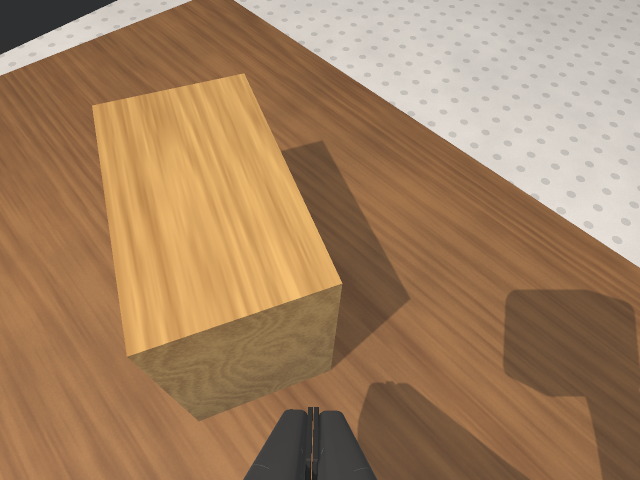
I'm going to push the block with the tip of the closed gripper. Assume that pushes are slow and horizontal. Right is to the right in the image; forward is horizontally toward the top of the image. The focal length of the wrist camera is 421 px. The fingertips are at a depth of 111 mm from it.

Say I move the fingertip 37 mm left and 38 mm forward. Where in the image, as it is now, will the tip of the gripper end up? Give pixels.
[196, 301]

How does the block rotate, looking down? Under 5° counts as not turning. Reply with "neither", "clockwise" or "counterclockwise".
clockwise
